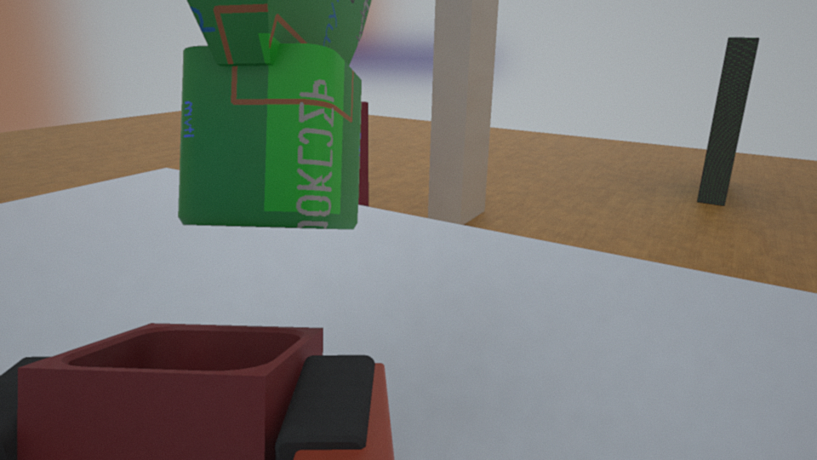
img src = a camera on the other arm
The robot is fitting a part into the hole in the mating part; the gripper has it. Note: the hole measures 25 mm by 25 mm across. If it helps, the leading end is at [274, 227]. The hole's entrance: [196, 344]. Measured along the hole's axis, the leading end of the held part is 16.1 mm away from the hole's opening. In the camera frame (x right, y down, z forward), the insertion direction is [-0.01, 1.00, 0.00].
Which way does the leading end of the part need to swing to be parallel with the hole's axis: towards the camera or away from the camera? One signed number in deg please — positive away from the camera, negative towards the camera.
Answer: 1
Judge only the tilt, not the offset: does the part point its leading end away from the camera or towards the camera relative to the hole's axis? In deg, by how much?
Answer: Towards, 1 degree
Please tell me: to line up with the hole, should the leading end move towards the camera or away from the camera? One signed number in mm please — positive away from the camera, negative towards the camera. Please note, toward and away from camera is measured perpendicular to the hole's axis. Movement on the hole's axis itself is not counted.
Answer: -8.8
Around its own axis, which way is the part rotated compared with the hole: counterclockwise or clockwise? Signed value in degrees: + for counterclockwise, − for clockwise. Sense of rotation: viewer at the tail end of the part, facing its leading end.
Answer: -5
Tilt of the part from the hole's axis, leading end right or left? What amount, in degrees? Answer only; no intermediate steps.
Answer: Left, 1 degree
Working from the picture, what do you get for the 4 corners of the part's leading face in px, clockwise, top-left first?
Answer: [171, 224], [240, 226], [358, 229], [319, 229]
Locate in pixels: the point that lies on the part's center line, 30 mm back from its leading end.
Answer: [280, 38]
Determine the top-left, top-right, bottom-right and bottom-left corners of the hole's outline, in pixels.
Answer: [46, 364], [156, 325], [308, 329], [254, 371]
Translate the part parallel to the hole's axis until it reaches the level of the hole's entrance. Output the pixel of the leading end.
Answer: [273, 329]
